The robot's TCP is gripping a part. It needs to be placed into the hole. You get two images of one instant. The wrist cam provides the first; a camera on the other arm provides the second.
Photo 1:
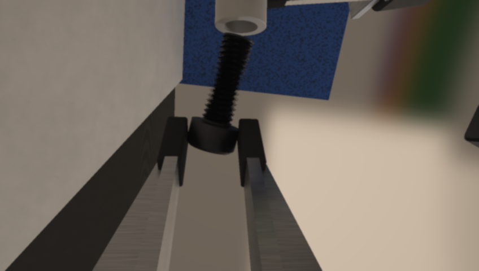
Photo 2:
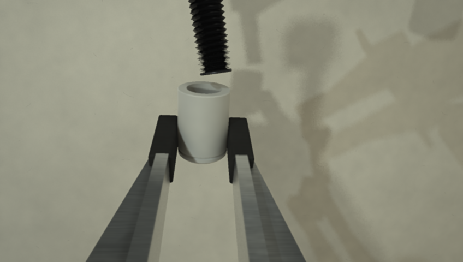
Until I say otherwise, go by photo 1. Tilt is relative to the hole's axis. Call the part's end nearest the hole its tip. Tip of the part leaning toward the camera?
Yes
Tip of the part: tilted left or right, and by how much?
Right by 14.1°
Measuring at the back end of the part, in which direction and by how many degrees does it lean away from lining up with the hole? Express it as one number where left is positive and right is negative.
+14.1°
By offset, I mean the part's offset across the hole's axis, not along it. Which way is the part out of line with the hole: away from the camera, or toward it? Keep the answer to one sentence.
It is out of line toward the camera.
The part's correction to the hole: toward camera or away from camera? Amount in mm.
Away from camera, 5.4 mm.
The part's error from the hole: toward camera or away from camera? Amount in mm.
Toward camera, 5.4 mm.
